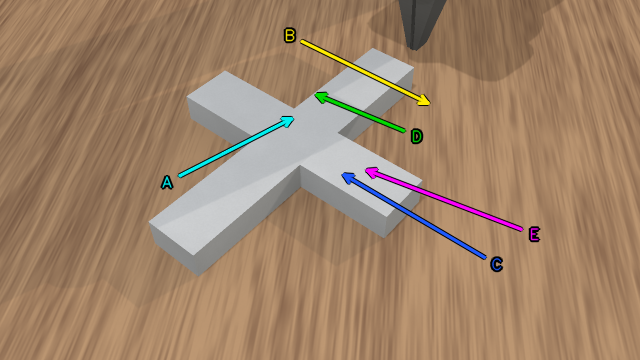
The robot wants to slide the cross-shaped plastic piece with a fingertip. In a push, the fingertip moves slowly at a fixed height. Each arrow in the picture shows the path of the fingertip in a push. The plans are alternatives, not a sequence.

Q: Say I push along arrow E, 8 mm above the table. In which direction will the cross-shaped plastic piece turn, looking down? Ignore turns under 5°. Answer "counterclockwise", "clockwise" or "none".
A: none

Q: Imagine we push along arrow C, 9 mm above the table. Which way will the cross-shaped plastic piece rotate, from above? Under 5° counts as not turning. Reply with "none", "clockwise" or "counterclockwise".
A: none
